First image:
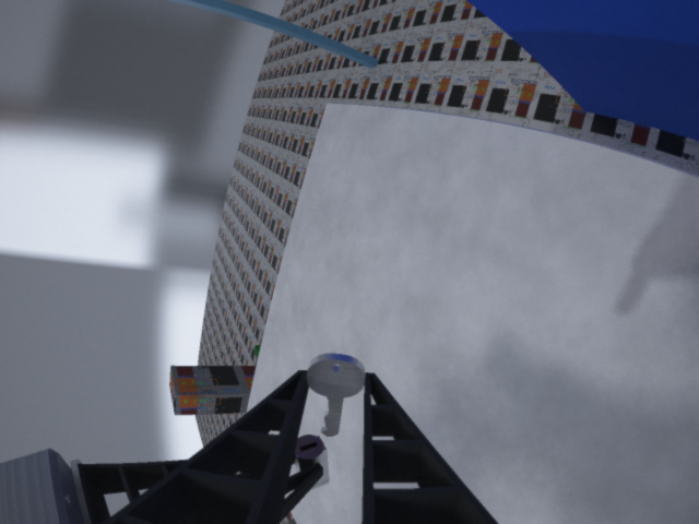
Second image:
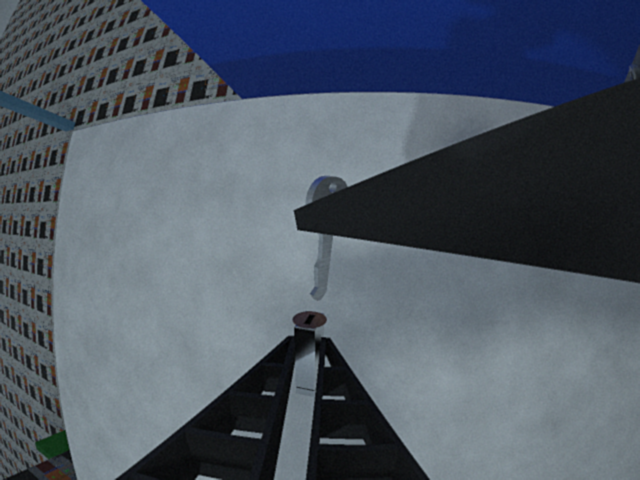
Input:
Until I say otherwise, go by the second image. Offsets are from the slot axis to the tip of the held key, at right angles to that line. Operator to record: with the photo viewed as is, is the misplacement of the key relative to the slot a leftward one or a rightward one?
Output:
Rightward
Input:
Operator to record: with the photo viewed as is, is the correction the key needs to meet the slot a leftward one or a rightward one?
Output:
Leftward
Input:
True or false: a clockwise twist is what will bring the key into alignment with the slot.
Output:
False
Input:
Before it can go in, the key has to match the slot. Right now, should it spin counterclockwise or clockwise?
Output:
counterclockwise
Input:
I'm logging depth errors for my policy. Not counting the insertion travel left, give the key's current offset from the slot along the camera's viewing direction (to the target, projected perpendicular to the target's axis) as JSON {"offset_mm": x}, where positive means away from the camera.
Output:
{"offset_mm": 9.8}
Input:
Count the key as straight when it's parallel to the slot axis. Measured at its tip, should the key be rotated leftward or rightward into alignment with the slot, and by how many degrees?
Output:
Rightward, 5°
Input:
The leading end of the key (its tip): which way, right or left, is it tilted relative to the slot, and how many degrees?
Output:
Left, 5°
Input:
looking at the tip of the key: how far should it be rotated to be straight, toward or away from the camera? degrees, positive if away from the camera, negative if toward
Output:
+2°
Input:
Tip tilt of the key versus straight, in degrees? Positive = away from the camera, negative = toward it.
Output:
-2°
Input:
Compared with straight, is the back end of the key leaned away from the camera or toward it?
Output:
Away from the camera
